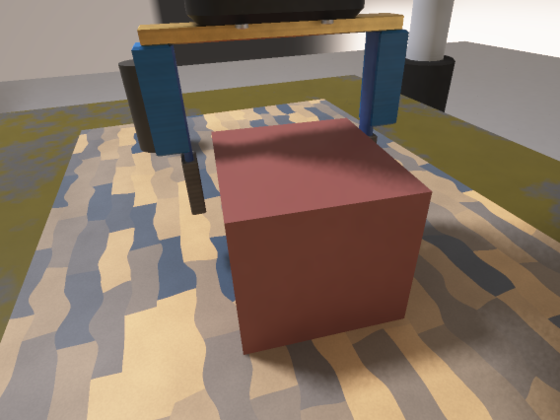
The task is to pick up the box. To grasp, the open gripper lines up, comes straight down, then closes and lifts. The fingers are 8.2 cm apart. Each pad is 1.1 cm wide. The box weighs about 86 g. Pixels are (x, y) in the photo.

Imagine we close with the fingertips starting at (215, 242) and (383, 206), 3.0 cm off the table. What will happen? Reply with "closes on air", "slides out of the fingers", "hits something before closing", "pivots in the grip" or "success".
success
